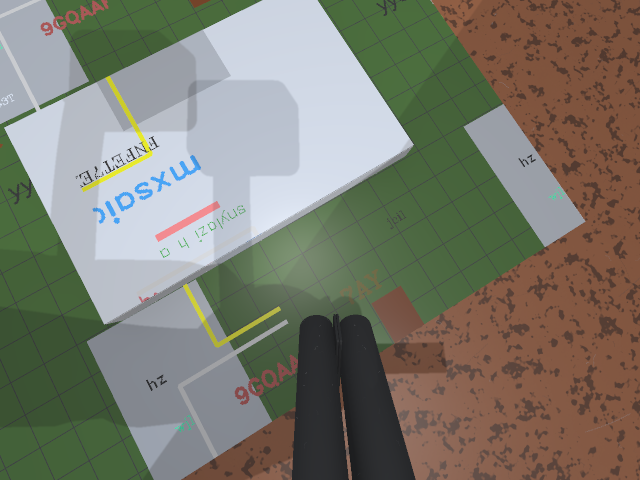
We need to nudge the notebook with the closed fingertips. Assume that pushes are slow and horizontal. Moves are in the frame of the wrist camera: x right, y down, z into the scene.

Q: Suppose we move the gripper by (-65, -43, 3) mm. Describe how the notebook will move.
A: It slides, and turns clockwise by about 20° (seen from above).

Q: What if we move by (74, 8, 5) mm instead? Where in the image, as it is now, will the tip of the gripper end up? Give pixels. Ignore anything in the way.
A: (504, 350)

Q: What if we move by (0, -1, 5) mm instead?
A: (334, 330)
